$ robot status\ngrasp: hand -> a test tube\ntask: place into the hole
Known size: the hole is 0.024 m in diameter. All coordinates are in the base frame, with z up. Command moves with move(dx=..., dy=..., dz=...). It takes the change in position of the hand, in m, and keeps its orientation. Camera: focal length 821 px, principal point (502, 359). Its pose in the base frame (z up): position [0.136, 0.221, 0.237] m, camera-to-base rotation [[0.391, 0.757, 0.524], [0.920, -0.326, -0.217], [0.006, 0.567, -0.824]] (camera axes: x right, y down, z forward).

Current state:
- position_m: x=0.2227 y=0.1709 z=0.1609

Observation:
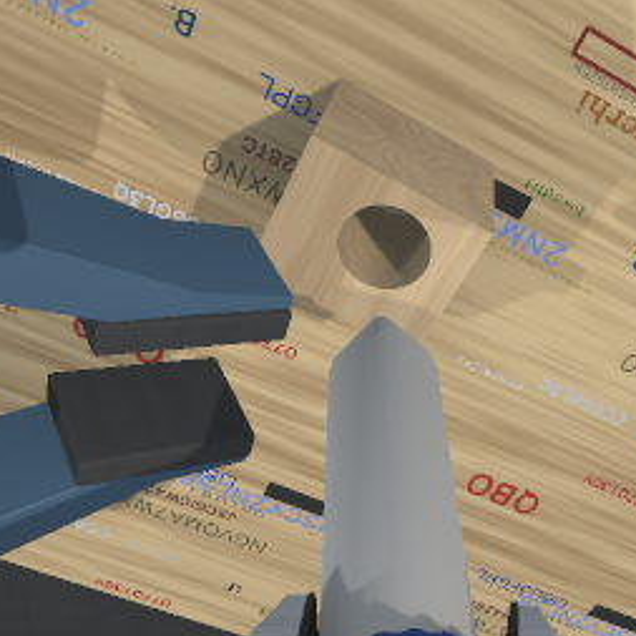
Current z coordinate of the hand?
0.1609

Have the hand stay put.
move(dx=0.0000, dy=0.0000, dz=0.0000)

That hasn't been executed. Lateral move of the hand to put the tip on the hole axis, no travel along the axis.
move(dx=-0.0043, dy=-0.0009, dz=0.0000)
